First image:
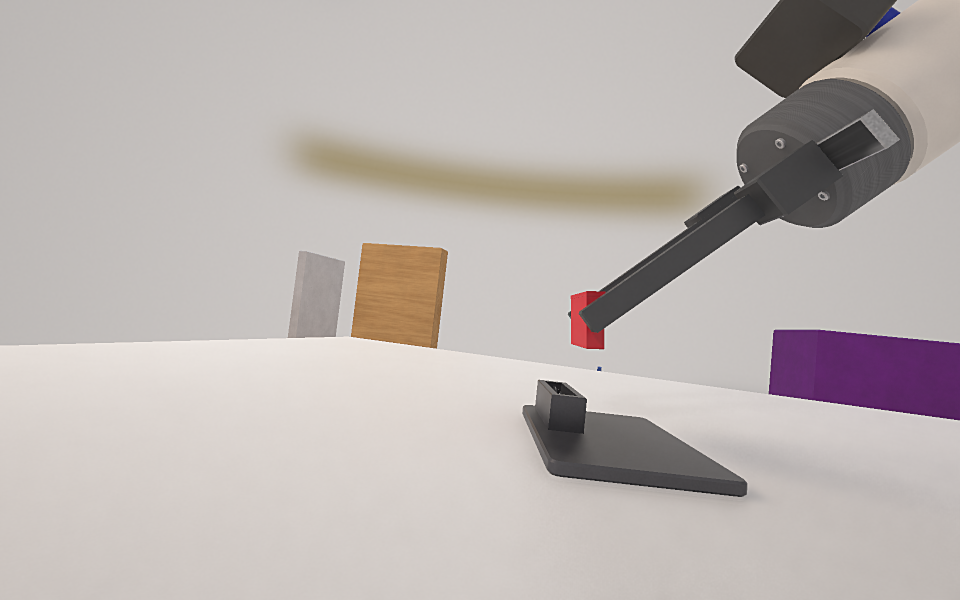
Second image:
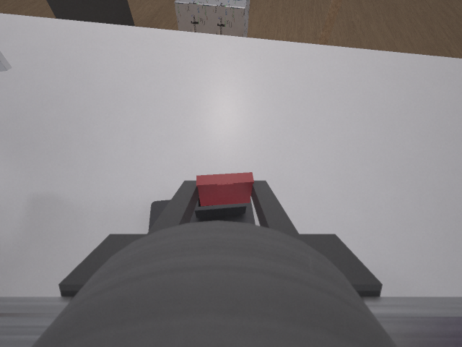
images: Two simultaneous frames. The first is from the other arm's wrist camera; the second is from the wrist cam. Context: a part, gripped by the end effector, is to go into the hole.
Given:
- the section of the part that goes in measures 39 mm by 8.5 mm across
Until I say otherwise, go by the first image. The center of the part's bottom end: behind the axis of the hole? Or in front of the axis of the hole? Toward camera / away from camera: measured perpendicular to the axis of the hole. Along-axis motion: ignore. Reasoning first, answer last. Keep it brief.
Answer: The first image: leading end at [586, 346], hole at [559, 387]
The second image: leading end at [225, 200], hole at [220, 200]
Let g be the gap along the axis, d the offset away from the first image's camera, and s the offset to the right in the first image
s ≈ 11.1 mm
In the first image it looks 22.8 mm out along the axis: 0.99 g + 0.14 d = 22.8
In the second image it looks 4.2 mm across the axis (right is positive): 0.98 d - 0.18 s = 4.2
Solving: g = 22.1 mm, d = 6.3 mm
Answer: Behind
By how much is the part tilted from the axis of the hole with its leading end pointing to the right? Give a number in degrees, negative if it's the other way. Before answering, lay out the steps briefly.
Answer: Leading end at [586, 346]
20 mm back along its center line: [586, 308]
If it were straight, that would be at [590, 308]
The difference has a component of 3.8 px to the left
At about 1.97 px/mm, that's 3.8 / 1.97 = 1.9 mm
Its top leans asin(1.9 / 20) = 5° that way, so its leading end points to the right
Answer: 5
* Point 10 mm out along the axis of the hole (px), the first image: [561, 368]
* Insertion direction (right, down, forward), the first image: [-0.11, 0.99, -0.05]
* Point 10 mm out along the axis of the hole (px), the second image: [219, 194]
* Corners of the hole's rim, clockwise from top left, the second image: [198, 197], [240, 194], [242, 202], [198, 206]
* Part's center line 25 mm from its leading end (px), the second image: [225, 180]
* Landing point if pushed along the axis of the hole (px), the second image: [225, 212]
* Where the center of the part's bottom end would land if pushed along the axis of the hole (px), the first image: [582, 389]
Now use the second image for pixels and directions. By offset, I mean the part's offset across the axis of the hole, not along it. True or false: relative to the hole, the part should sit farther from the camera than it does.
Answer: True
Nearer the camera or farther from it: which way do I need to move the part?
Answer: Farther from it.
